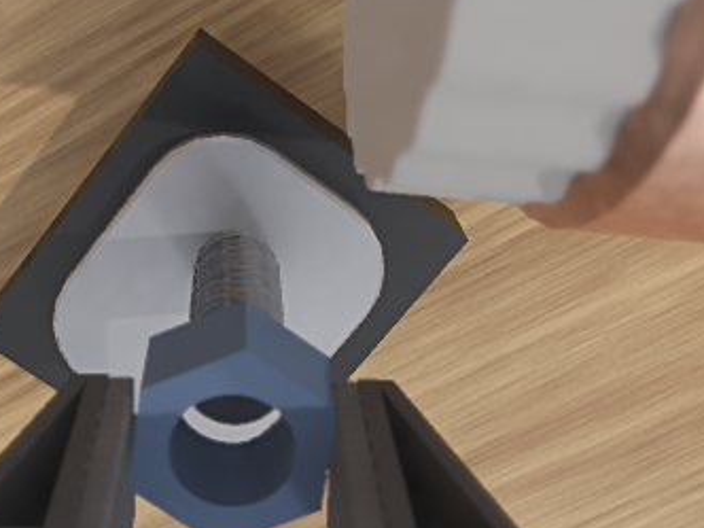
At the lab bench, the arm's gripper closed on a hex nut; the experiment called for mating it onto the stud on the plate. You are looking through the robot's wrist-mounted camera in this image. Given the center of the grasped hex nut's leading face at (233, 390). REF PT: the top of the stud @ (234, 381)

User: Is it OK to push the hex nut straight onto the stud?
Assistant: Yes. It's lined up and straight, so guide it straight on.
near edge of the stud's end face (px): (235, 334)
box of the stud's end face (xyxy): [182, 334, 287, 427]
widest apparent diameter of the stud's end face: 105 px
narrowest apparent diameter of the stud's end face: 93 px
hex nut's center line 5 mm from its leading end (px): (232, 425)
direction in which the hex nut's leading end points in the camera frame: [0.00, -0.23, 0.97]
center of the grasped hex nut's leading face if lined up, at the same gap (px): (234, 390)
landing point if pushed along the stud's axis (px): (233, 381)
